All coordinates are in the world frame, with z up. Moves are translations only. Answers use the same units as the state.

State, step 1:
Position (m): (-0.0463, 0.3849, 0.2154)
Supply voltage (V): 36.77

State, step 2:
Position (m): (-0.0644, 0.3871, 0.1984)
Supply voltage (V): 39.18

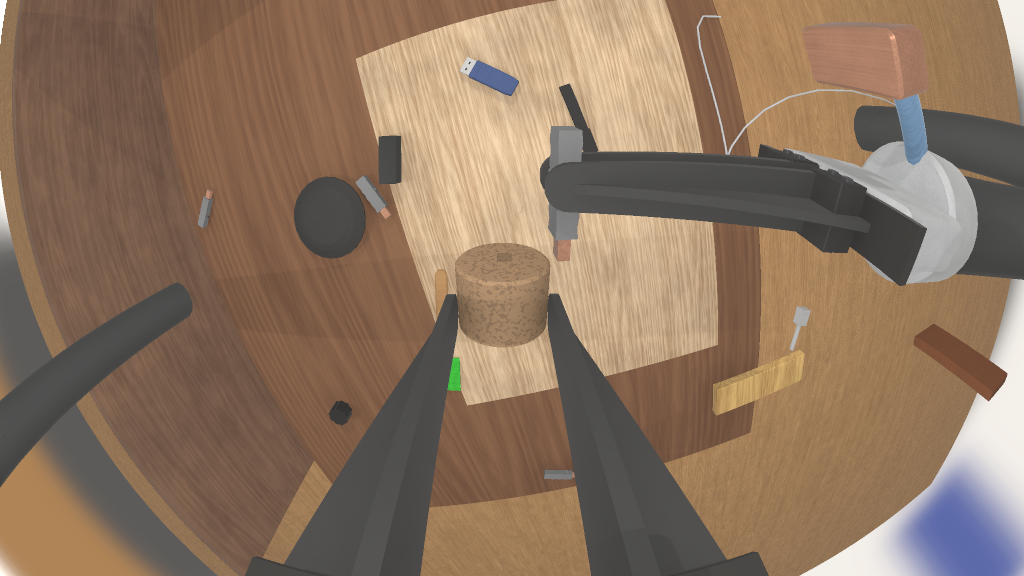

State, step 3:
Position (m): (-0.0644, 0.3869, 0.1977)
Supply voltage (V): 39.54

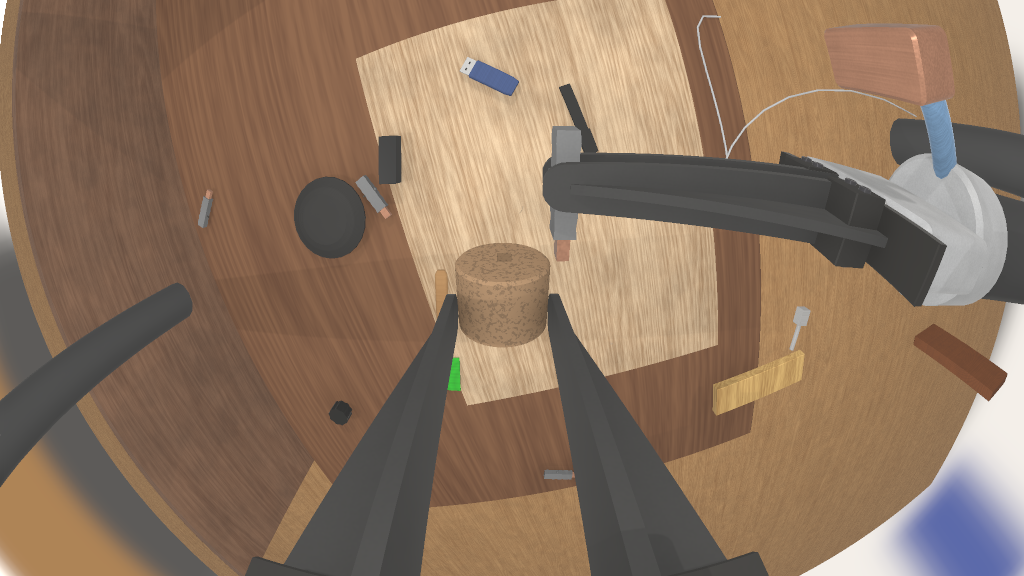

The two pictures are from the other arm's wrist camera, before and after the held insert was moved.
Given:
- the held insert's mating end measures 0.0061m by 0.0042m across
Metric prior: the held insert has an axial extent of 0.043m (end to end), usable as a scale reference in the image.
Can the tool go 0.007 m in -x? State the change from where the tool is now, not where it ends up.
(-0.0070, 0.0000, 0.0000)

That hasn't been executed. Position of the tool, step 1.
(-0.0463, 0.3849, 0.2154)
